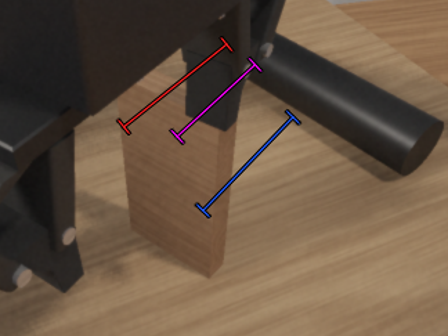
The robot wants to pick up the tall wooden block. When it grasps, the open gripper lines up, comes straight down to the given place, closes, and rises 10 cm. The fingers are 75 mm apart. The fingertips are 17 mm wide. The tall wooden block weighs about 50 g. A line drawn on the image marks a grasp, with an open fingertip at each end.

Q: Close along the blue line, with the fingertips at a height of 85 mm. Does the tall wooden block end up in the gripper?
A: No
